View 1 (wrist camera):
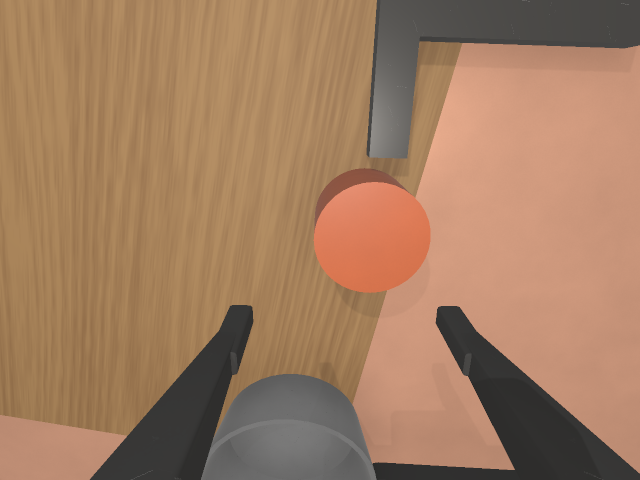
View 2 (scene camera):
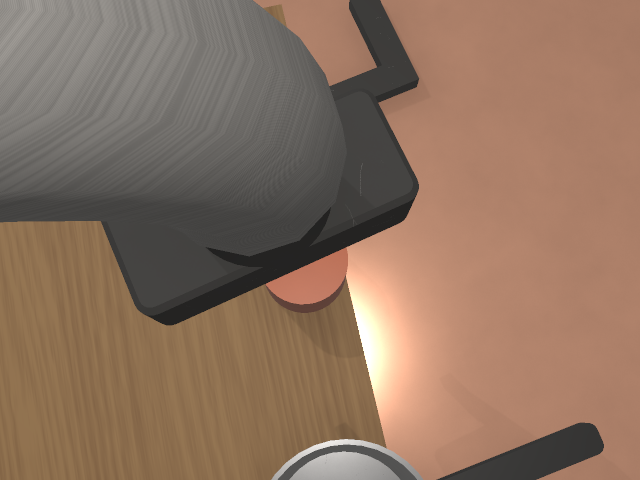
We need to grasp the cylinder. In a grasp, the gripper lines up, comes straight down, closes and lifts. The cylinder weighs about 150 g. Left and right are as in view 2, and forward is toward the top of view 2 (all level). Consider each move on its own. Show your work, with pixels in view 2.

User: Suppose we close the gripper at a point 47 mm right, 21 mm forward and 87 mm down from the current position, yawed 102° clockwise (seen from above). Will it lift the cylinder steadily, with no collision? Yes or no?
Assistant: Open fingertips: (335, 209) and (357, 300)
Their height above the table: 34 mm
Way in: clear.
The fingers overlap it by 15 mm from their tips.
They only catch its edge, so the first finger pushes it aside.
Answer: No

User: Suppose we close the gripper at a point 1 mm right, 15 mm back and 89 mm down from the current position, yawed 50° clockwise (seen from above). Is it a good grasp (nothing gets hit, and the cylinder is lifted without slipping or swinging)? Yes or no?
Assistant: Open fingertips: (241, 282) and (327, 323)
Their height above the table: 32 mm
Way in: clear.
The fingers overlap it by 17 mm from their tips.
They meet a corner or a slope.
That's too steep for friction to hold.
Answer: No

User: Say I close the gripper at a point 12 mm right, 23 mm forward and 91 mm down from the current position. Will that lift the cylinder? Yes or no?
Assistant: Open fingertips: (256, 272) and (342, 233)
Their height above the table: 29 mm
Way in: clear.
The fingers overlap it by 20 mm from their tips.
Width at the pads: 63 mm
Once gripped, the pads press on it about 15° from head-on.
Weight: about 150 g
Center of mass: (304, 266), 10 mm horizontally from the middle of where it's gripped
The pads can hold that.
Answer: Yes
